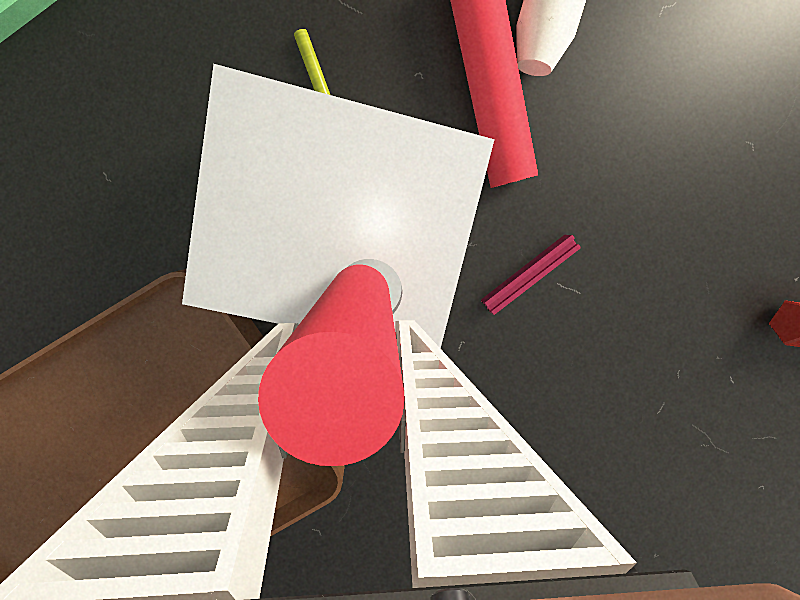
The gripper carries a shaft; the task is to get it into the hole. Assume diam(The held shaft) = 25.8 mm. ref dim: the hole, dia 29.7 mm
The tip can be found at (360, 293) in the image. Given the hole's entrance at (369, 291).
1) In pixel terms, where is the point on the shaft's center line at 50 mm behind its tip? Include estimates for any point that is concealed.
(352, 321)
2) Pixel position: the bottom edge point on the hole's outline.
(370, 323)
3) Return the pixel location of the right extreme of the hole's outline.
(402, 291)
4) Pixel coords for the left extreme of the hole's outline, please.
(336, 292)
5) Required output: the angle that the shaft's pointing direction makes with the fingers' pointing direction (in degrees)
28°
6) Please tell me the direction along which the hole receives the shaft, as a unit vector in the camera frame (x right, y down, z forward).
[-0.07, -0.20, 0.98]
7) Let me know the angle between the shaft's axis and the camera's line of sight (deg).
11°
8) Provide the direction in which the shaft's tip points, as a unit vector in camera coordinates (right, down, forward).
[-0.07, -0.20, 0.98]
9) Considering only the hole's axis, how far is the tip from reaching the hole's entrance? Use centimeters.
Unclear when looking along the axis: roughly 0 to 1.5 cm. A look from the side would settle it.
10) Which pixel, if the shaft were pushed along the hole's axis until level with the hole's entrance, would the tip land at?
(360, 292)
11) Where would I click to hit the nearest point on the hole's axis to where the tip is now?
(369, 293)
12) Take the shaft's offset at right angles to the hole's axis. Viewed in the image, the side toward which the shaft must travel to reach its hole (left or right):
Right
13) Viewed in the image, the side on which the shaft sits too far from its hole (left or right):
Left
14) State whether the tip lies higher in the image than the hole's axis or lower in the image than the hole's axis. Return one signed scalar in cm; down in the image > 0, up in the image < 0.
0.0
